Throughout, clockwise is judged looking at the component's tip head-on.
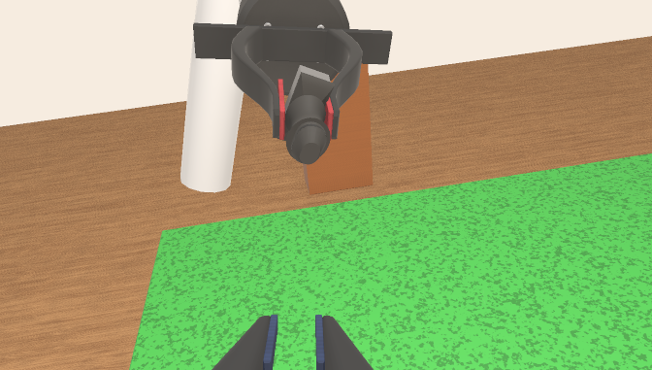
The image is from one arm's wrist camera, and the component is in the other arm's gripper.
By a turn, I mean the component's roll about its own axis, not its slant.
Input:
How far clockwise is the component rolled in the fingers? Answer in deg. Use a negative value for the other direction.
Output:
17
